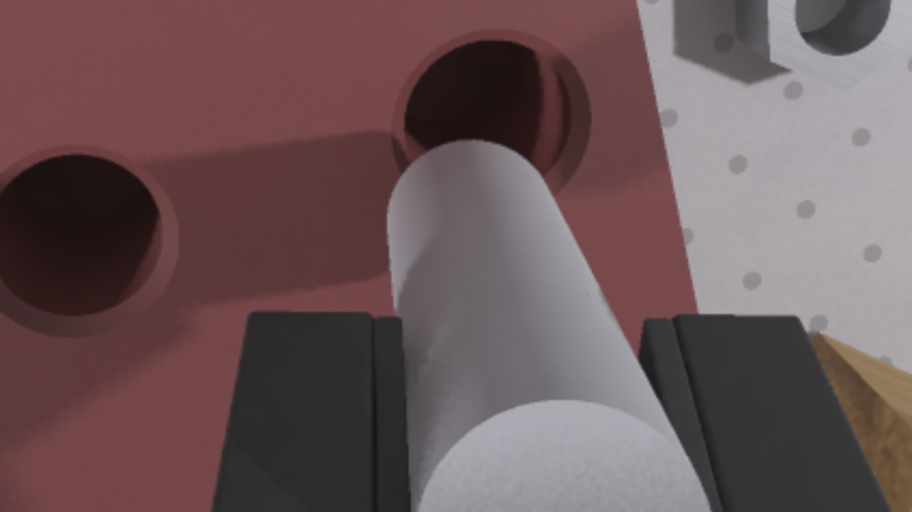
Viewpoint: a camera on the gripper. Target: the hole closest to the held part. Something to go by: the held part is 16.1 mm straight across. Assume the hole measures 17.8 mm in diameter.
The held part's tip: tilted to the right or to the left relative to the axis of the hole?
right
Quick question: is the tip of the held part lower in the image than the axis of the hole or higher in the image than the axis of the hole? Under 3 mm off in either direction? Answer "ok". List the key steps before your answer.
Tip at (470, 219), hole at (491, 127)
Gap along the axis ≈ 9.2 mm
Pushed straight in, it lands at (449, 182)
Its miss has a component of 53.8 px toward the bottom of the picture
Scale that way ≈ 9.17 px/mm
Offset = 53.8 / 9.17 = 5.9 mm
Answer: lower
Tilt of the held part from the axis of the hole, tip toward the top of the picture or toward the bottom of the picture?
down
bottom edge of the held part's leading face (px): (468, 292)
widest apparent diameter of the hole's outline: 173 px
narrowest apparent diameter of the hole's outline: 159 px
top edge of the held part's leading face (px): (471, 146)
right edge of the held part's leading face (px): (545, 219)
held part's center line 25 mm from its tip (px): (497, 315)
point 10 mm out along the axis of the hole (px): (517, 163)
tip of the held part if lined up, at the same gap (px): (515, 160)
